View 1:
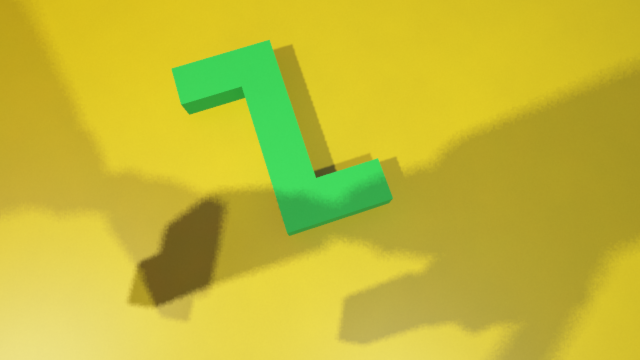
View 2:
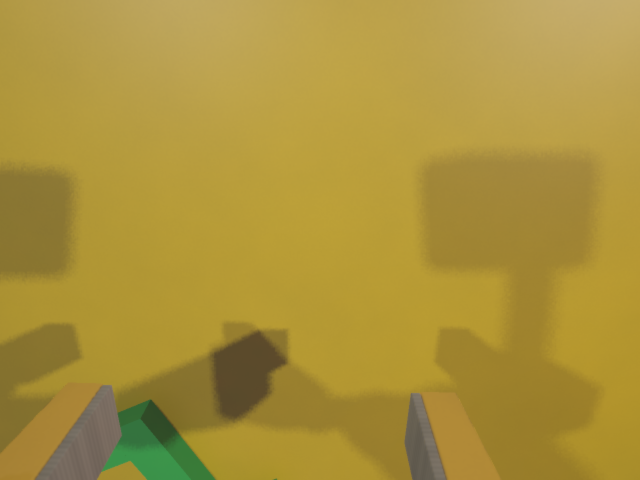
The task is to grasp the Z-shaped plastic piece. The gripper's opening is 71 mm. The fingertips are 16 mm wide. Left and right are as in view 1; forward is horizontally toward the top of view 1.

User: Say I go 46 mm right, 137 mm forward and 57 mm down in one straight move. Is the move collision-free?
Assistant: Yes
